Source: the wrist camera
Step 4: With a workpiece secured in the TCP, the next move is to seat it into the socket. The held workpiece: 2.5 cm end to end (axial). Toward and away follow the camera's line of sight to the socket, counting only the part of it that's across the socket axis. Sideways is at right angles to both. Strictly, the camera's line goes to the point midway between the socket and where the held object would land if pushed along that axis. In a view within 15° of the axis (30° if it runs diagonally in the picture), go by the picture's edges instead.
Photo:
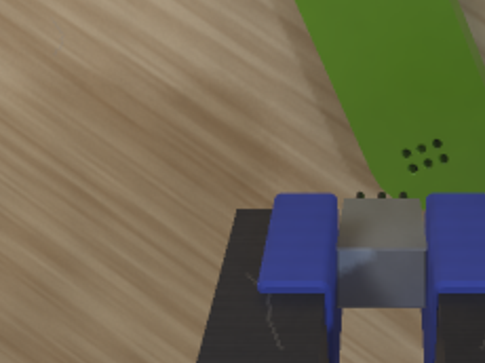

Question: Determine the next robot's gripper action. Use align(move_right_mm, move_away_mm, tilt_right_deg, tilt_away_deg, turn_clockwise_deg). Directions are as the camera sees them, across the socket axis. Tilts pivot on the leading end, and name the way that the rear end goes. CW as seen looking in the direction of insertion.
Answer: align(3.2, 3.1, -10, 11, -23)
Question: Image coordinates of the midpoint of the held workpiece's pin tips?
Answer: [381, 205]
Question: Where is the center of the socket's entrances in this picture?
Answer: [424, 156]
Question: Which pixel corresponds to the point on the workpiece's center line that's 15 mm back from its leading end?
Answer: [381, 244]
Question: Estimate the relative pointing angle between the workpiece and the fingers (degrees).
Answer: 22
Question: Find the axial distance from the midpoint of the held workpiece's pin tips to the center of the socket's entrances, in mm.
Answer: 31
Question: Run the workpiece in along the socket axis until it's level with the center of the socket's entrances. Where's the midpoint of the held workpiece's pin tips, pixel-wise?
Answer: [416, 137]
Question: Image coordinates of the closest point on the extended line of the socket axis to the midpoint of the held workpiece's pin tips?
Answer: [391, 229]
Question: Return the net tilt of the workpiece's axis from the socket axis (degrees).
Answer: 15
